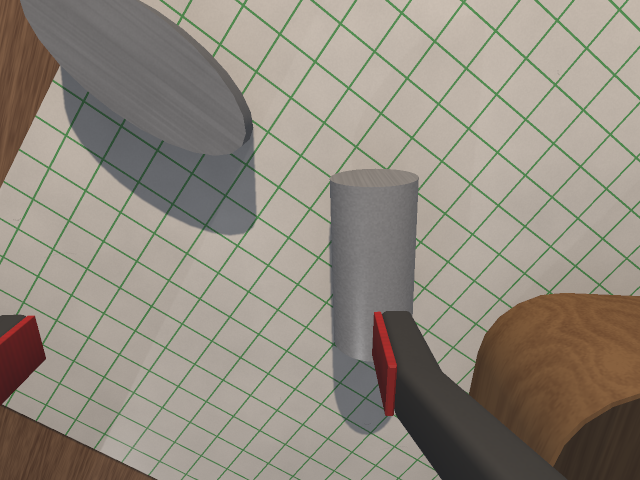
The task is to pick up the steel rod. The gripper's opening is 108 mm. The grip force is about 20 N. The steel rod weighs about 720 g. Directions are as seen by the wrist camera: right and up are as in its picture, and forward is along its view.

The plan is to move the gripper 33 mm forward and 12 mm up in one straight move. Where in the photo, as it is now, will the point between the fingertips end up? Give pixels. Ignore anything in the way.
(227, 287)

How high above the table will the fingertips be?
46 mm

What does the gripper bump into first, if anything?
Nothing

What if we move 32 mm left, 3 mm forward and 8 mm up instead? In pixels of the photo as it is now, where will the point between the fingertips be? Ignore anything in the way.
(113, 308)

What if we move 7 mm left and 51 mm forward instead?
(222, 309)

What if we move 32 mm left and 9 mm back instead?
(96, 341)
